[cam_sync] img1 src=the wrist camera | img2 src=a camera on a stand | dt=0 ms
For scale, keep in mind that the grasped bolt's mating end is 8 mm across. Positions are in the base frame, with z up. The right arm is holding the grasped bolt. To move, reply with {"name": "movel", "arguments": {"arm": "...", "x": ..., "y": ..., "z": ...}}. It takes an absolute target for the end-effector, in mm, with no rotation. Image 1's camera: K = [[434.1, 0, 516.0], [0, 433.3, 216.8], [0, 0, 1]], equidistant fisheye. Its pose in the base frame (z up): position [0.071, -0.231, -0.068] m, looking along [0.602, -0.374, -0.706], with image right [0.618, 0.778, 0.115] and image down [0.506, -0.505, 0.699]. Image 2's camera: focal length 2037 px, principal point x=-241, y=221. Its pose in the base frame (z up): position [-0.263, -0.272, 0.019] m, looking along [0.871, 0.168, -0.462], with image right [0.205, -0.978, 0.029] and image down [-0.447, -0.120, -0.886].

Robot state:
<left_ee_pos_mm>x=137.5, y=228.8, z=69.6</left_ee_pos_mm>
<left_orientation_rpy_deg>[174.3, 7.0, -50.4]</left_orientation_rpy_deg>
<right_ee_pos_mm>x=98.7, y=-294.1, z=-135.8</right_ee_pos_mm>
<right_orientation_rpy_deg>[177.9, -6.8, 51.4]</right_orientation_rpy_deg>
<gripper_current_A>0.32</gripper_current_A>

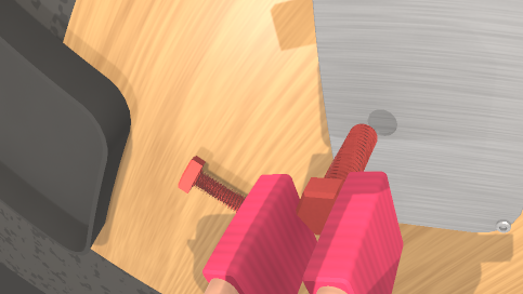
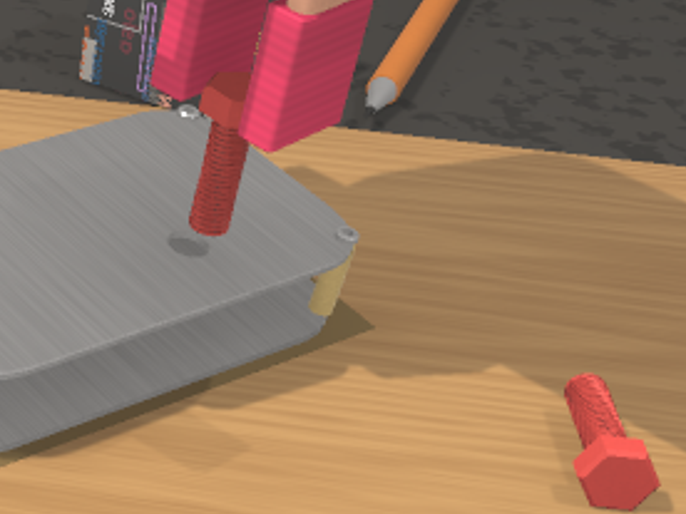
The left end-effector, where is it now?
x=137.5, y=228.8, z=69.6

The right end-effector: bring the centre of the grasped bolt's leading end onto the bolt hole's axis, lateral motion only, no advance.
{"name": "movel", "arguments": {"arm": "right", "x": 100.7, "y": -291.7, "z": -135.3}}

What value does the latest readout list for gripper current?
0.32 A
